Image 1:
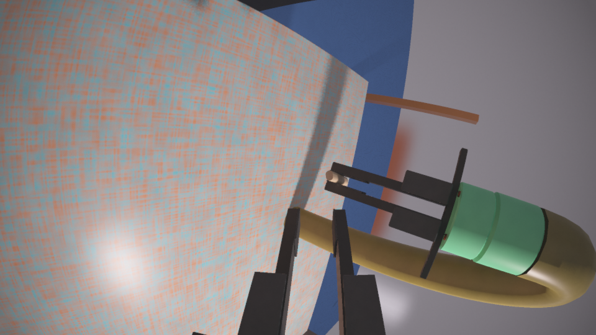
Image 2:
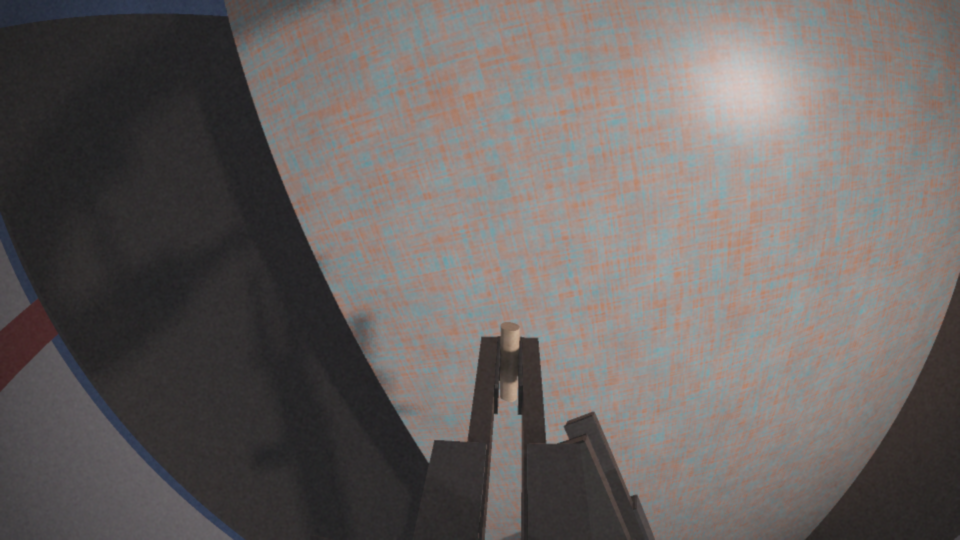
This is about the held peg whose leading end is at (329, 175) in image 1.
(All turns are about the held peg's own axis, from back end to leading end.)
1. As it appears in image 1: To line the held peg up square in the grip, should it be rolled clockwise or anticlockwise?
clockwise

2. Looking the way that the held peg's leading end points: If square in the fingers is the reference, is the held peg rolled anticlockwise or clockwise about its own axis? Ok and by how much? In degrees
28° clockwise
